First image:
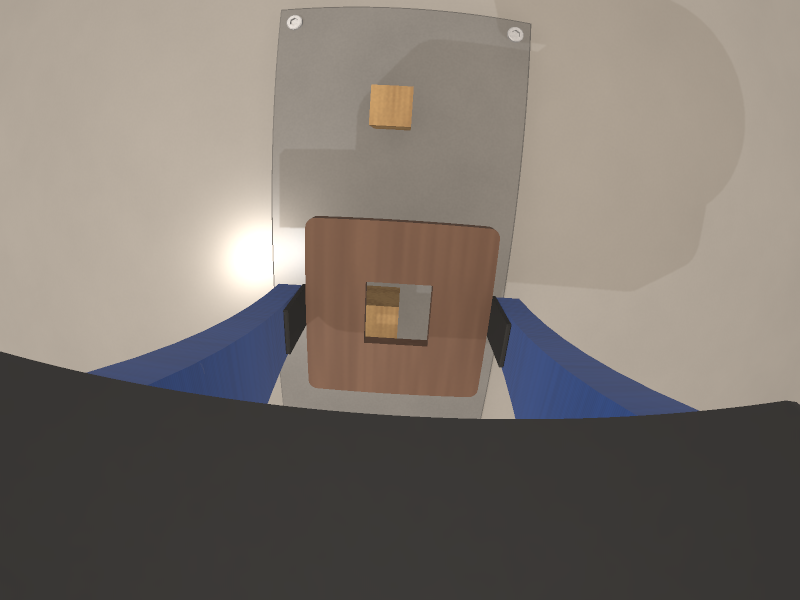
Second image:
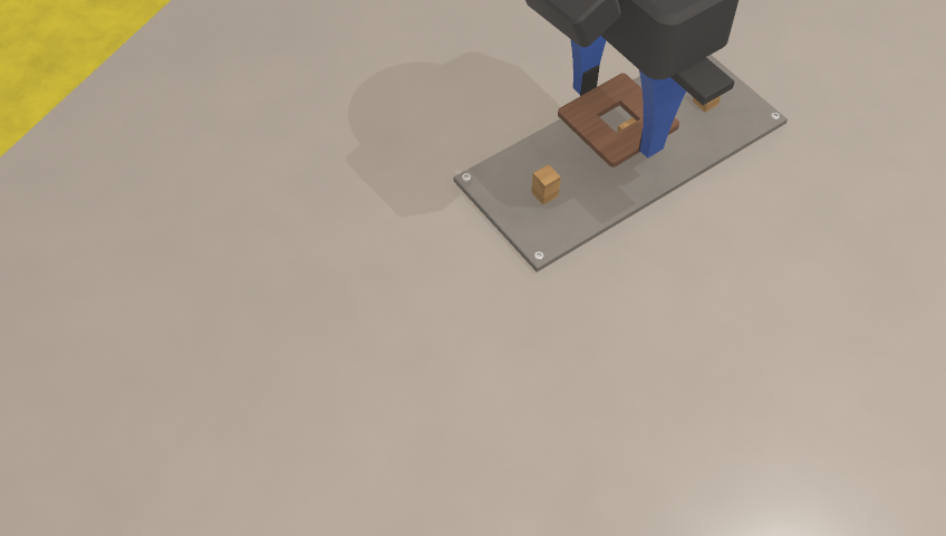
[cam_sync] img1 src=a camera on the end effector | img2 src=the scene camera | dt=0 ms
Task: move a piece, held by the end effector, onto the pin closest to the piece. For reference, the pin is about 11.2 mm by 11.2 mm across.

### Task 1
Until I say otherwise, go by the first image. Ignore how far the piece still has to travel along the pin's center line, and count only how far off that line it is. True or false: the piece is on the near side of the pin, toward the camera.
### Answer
True
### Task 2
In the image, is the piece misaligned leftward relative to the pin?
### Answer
No
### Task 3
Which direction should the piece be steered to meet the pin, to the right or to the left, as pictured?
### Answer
It should be steered to the left.
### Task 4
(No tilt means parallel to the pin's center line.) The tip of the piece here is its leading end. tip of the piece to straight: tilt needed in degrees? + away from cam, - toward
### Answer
-1.6°
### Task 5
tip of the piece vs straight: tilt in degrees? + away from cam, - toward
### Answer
+1.6°
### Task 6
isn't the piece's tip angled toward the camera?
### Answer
no
